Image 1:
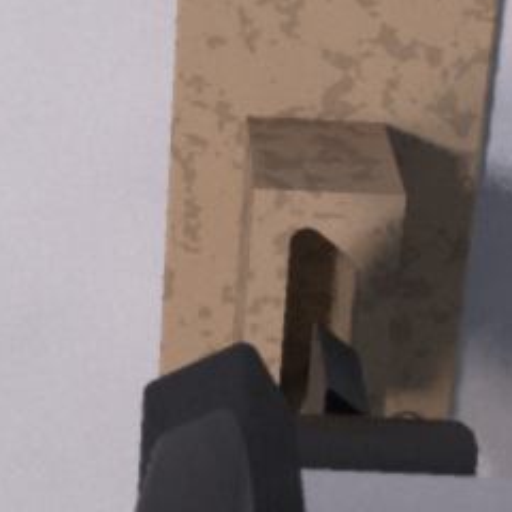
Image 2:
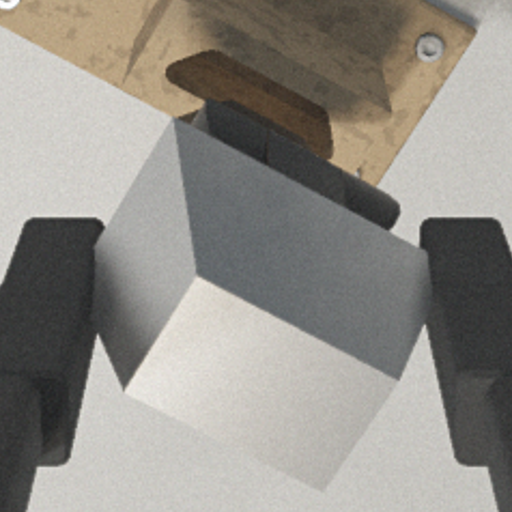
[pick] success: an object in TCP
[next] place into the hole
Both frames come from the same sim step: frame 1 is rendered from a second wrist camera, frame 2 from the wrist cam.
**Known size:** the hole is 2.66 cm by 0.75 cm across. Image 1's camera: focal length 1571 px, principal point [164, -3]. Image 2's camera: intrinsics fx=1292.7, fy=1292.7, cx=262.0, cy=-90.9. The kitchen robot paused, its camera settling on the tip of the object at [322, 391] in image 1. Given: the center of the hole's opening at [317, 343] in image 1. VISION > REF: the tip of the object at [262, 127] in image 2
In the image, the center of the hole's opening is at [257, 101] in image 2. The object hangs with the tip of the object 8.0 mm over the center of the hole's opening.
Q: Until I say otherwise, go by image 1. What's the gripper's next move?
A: It's lined up and straight, so guide it straight in.
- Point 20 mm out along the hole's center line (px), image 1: [334, 455]
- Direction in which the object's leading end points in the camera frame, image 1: [0.01, -0.31, 0.95]
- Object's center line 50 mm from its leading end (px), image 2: [261, 339]
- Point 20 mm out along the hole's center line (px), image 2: [256, 163]
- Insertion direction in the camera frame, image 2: [0.00, -0.24, 0.97]
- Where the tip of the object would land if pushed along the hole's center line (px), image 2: [262, 104]
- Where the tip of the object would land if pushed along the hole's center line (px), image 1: [316, 349]
